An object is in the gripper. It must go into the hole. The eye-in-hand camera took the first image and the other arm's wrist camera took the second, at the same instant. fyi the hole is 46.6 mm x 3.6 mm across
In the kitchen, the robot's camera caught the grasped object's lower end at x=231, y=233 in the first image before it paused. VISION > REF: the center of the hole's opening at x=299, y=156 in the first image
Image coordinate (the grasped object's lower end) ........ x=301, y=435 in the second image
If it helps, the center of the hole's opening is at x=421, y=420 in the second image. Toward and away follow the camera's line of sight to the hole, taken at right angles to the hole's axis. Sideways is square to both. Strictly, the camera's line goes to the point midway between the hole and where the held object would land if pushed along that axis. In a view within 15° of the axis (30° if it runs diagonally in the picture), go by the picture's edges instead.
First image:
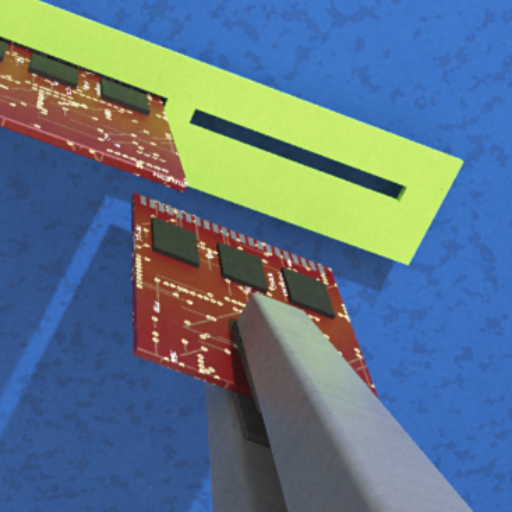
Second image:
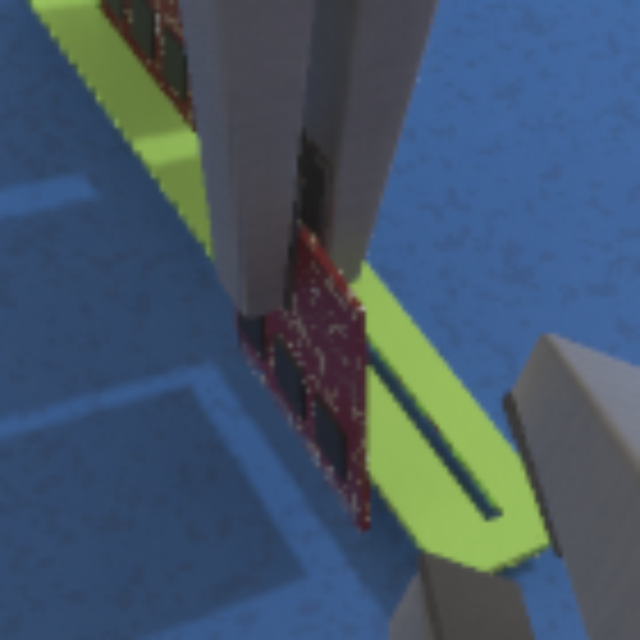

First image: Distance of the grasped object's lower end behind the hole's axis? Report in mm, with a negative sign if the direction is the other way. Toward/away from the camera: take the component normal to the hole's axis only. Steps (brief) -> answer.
The first image: leading end at x=231, y=233, hole at x=299, y=156
The second image: leading end at x=301, y=435, hole at x=421, y=420
Let g be the gap along the axis, d the offset away from the first image's camera, and s the offset to the right in the first image
s ≈ -19.1 mm
In the first image it looks 5.6 mm out along the axis: 0.37 g + 0.92 d + 0.12 s = 5.6
In the second image it looks -5.8 mm out along the axis: 0.65 g - 0.76 d - 0.02 s = -5.8
Solving: g = 0.4 mm, d = 8.4 mm
So: +8.4
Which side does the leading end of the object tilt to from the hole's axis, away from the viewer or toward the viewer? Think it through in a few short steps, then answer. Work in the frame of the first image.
If it were straight, the object would be seen about 24° from end-on
It's seen about 29° from end-on
Its tail end leans 29 - 24 = 5° away from the viewer, so its leading end points toward the viewer
So: Toward
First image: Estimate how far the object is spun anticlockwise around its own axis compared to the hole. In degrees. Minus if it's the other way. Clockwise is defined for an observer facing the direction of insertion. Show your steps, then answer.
Across its leading end, its midline runs from x=133, y=195 to x=327, y=270
Matched to the hole, that would run from x=132, y=198 to x=328, y=268
So it's rolled about 2° clockwise
So: -2
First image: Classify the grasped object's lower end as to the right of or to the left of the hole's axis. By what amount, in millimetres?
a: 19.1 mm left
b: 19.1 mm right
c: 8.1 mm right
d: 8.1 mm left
a
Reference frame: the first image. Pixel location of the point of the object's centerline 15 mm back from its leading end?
x=239, y=270
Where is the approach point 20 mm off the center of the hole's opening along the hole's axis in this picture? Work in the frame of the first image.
x=322, y=189
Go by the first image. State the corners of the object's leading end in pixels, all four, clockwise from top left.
x=135, y=192, x=329, y=267, x=325, y=273, x=132, y=199
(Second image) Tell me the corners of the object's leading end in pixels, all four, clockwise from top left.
x=239, y=348, x=247, y=344, x=368, y=529, x=359, y=533
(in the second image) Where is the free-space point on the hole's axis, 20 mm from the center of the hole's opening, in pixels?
x=435, y=340
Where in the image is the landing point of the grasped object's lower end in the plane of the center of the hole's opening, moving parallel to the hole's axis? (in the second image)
x=301, y=436
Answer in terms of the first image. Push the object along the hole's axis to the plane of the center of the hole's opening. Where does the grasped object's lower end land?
x=231, y=233
